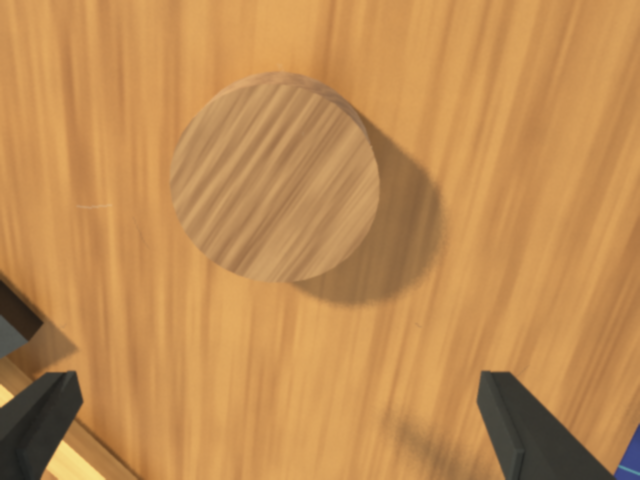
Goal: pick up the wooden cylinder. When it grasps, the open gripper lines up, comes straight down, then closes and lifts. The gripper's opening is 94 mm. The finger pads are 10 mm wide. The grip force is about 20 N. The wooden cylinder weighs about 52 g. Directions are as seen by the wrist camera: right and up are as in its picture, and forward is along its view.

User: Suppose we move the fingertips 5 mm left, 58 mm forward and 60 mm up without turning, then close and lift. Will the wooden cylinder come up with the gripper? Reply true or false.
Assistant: true

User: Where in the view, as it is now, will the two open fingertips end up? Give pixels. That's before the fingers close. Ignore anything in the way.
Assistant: [140, 165] and [413, 165]

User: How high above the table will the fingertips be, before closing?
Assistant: 7 mm

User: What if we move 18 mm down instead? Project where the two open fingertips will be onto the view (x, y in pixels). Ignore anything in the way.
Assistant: [80, 461] and [478, 461]

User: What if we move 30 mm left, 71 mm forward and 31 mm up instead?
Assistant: [84, 248] and [338, 248]
